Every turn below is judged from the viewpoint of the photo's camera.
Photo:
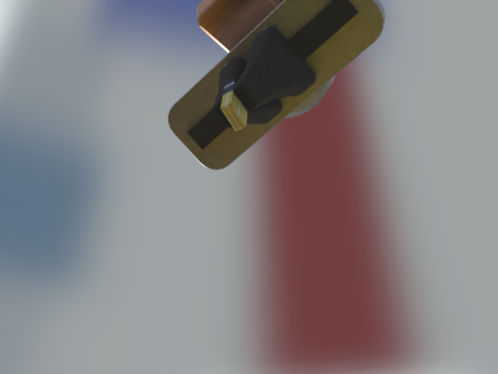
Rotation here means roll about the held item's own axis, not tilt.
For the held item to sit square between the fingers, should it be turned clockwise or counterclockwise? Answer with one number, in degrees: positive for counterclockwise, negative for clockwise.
14
